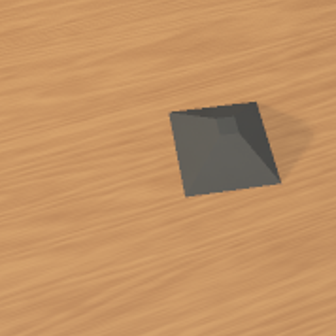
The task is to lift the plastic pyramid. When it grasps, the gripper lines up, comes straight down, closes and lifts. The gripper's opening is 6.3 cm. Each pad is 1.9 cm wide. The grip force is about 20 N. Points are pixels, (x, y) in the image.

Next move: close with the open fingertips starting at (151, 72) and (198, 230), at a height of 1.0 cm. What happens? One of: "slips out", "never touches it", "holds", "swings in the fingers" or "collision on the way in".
never touches it
